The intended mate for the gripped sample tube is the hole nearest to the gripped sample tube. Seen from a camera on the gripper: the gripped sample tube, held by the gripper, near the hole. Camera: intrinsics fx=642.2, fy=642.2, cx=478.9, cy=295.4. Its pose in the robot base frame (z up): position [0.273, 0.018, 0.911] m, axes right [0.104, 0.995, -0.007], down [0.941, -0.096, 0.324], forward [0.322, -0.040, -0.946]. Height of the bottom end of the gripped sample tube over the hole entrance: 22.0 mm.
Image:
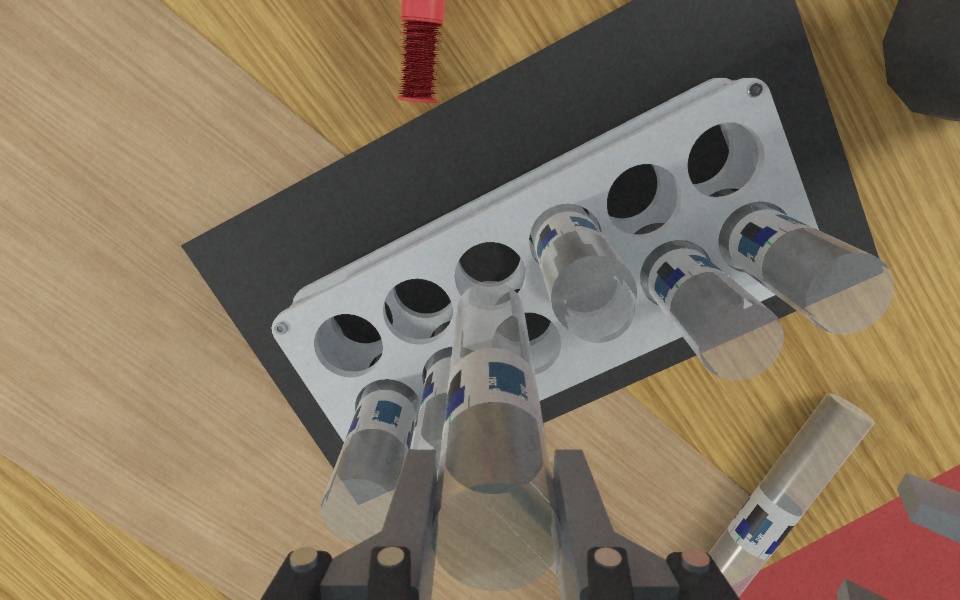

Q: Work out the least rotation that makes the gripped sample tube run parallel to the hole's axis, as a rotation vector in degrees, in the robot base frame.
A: [0, 0, 0]

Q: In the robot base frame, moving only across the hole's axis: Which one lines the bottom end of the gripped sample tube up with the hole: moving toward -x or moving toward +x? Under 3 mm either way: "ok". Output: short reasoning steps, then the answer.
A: Move to the right ≈ 0.5 mm, along [0.07, 1.00, 0.00]
Move away from the viewer ≈ -8.3 mm, along [1.00, -0.07, 0.00]
x: 0.5 × 0.07 + -8.3 × 1.0 = -8.3 mm
Answer: -x

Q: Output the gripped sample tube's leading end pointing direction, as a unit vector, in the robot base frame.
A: [0.00, 0.00, -1.00]

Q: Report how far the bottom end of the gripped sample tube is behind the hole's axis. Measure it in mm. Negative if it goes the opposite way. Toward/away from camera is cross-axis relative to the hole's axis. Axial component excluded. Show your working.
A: Leading end at [490, 312], hole at [490, 276]
Gap along the axis ≈ 22.0 mm
Pushed straight in, it lands at [489, 294]
Its miss has a component of 17.9 px away from the viewer
Scale that way ≈ 2.16 px/mm
Offset = 17.9 / 2.16 = 8.3 mm
Answer: 8.3

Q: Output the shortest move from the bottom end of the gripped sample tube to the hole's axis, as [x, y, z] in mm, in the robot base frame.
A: [-8.2, 1.1, 0.0]
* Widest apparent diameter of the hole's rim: 72 px
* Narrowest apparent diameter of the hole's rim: 68 px
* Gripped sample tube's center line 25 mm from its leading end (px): [490, 335]
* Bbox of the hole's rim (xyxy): [454, 242, 526, 310]
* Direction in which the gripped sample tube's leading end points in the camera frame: [0.01, -0.32, 0.95]
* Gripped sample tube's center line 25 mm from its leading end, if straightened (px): [490, 335]
